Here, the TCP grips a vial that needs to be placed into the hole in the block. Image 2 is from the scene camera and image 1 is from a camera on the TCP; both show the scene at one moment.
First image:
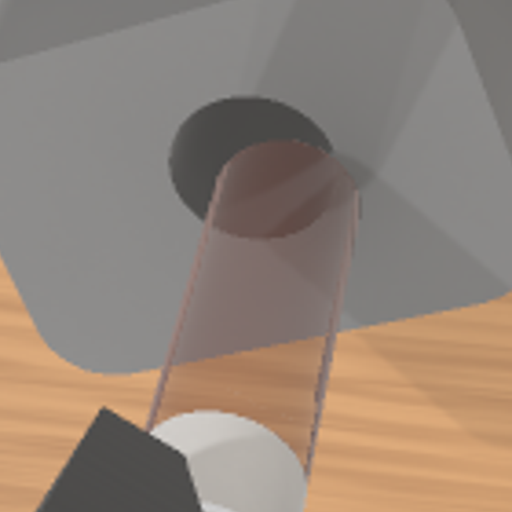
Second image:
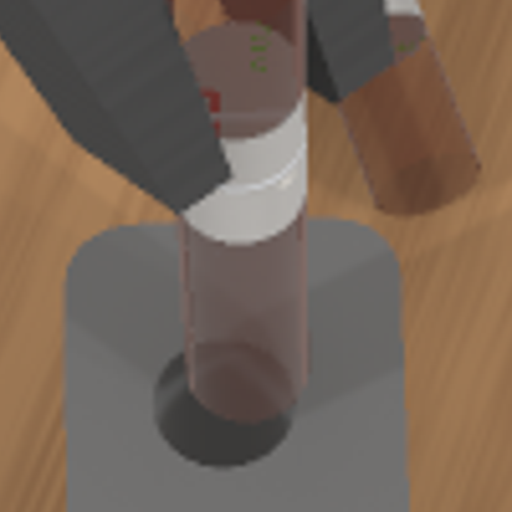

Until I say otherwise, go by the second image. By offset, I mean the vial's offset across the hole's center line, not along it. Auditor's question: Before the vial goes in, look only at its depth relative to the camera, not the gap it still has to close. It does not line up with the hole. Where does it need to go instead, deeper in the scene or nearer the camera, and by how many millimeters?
Nearer the camera, 2.3 mm
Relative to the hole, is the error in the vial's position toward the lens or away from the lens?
Away from the lens
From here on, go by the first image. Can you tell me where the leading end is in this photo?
(288, 195)
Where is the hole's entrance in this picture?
(252, 169)
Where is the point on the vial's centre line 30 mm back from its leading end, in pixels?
(231, 432)
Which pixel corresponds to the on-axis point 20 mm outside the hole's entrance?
(213, 315)
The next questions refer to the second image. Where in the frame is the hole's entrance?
(224, 403)
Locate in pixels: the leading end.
(247, 372)
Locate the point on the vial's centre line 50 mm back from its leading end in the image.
(236, 96)
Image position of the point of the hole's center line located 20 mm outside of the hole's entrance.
(219, 300)
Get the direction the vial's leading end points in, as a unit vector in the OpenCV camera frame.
[0.06, 0.40, 0.91]
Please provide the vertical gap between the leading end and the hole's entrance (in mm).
1.5 mm
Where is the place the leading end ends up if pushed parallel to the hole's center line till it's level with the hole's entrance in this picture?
(247, 379)
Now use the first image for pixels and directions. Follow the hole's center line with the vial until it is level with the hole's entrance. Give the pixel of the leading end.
(290, 185)
